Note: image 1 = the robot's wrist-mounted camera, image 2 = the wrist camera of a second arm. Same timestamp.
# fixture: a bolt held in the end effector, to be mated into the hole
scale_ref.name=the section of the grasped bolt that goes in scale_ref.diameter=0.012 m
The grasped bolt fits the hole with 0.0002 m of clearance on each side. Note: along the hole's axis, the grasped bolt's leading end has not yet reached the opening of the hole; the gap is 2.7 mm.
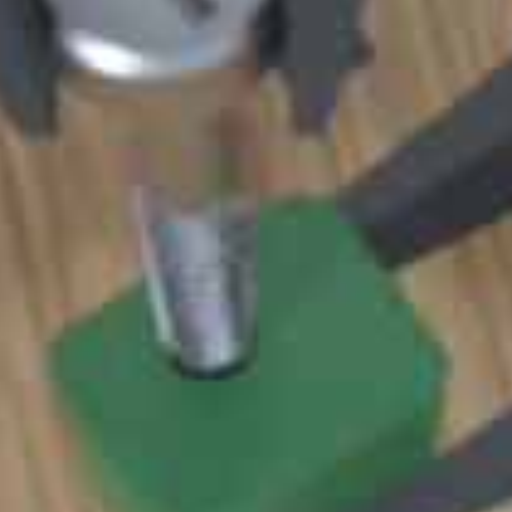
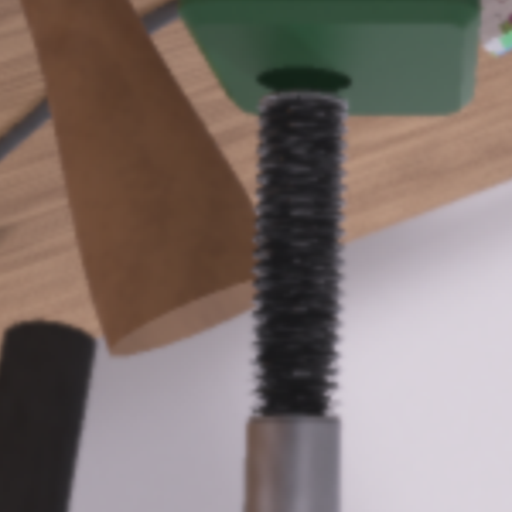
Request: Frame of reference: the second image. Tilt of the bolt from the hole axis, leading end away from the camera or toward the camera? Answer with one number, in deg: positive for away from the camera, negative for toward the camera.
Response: 0
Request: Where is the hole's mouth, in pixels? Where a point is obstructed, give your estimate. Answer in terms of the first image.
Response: x=209, y=336
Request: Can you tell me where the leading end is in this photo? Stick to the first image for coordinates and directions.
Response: x=208, y=327
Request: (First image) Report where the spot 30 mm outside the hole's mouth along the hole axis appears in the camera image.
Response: x=194, y=226
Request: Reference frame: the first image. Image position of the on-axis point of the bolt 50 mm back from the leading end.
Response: x=180, y=120
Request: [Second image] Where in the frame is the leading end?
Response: x=303, y=100
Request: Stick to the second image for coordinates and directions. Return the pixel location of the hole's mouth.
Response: x=304, y=81
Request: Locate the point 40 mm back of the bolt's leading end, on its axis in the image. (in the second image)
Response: x=294, y=416
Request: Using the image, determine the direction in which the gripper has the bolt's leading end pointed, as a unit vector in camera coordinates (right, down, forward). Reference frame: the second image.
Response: [0.00, -0.97, 0.25]
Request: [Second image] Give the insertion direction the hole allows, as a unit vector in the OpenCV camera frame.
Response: [0.00, -0.97, 0.25]
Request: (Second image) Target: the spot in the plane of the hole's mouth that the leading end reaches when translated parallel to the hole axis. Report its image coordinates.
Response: x=304, y=81
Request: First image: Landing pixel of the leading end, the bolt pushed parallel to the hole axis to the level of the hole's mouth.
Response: x=209, y=336
